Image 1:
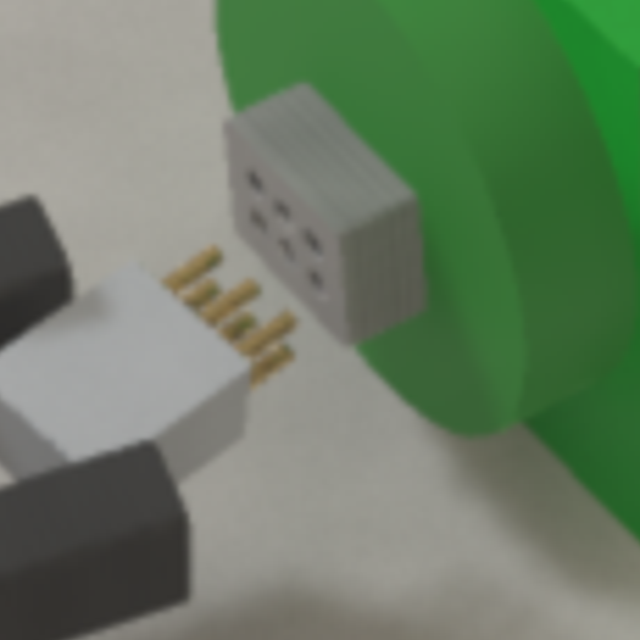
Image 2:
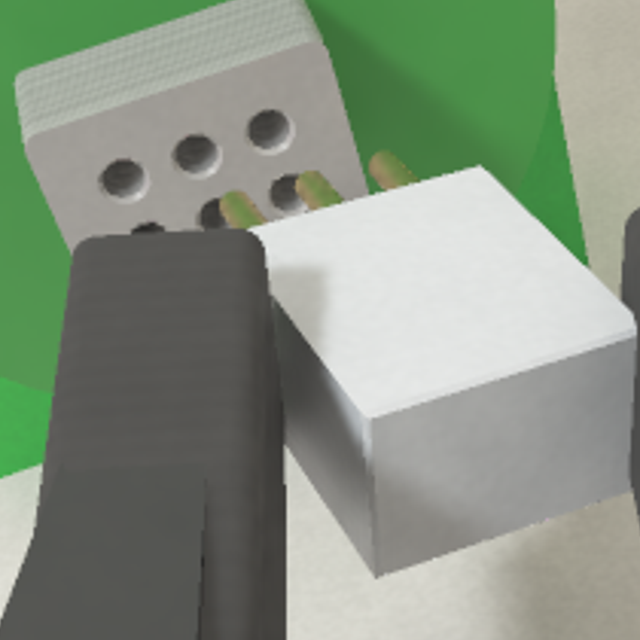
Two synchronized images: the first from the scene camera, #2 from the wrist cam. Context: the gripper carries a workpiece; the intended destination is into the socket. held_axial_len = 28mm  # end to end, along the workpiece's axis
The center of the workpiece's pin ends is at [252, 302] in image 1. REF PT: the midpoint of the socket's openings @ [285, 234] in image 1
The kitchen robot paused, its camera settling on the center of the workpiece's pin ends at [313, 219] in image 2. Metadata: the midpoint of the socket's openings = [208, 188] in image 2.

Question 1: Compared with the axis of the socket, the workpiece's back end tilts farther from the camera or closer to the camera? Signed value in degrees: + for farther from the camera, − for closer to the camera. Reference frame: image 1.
-7

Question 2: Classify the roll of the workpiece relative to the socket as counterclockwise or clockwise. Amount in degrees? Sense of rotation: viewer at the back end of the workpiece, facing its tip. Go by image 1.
clockwise, 11 degrees

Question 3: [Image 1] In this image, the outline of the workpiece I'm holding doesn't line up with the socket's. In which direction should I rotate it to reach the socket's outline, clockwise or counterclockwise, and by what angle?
Counterclockwise, 11°.

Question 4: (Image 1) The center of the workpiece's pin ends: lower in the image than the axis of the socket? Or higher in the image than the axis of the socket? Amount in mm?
lower, 4 mm

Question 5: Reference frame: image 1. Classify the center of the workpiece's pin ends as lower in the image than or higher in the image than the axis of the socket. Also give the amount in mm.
lower, 4 mm

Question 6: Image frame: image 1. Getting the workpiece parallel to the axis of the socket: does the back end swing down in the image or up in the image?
up

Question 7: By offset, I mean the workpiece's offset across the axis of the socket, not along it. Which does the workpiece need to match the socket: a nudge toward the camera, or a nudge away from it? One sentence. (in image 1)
It needs a nudge away from the camera.

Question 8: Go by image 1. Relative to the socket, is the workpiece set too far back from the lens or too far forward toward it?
Too far forward toward the lens, 4 mm.
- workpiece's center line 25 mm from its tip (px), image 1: [55, 443]
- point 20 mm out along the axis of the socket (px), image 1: [106, 322]
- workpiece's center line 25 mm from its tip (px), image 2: [486, 427]
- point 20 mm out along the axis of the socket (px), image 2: [261, 360]
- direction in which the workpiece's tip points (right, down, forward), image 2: [-0.42, -0.59, 0.68]
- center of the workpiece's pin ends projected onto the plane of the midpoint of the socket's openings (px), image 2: [291, 162]
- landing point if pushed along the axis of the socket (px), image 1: [318, 270]
